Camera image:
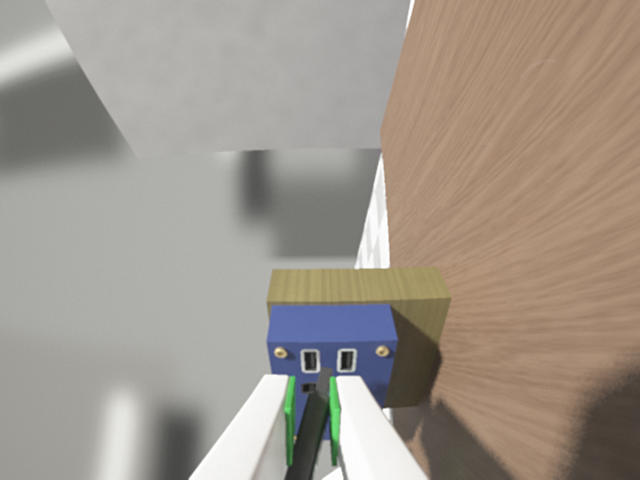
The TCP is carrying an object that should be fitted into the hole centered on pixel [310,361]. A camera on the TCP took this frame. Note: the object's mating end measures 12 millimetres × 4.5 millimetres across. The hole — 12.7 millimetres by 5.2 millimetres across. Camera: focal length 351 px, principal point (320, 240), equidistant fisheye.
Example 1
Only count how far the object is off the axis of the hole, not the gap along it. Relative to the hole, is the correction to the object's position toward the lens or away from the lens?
Away from the lens
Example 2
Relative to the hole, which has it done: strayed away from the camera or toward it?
toward
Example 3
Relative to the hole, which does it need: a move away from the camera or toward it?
away
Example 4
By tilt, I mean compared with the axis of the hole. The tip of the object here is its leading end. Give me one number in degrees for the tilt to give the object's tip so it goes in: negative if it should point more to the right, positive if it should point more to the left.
+12°
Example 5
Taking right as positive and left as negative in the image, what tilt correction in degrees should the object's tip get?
-12°
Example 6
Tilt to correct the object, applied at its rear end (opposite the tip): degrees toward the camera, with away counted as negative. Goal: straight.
8°
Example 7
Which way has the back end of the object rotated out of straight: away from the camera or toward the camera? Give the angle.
Away from the camera, 8°
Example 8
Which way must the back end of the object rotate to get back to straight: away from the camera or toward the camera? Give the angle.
Toward the camera, 8°
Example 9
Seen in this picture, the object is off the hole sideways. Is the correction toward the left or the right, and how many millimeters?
Toward the left, 6.5 mm
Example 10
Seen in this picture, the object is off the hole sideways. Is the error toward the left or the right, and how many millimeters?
Toward the right, 6.5 mm
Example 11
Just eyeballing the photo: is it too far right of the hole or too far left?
It's too far right.
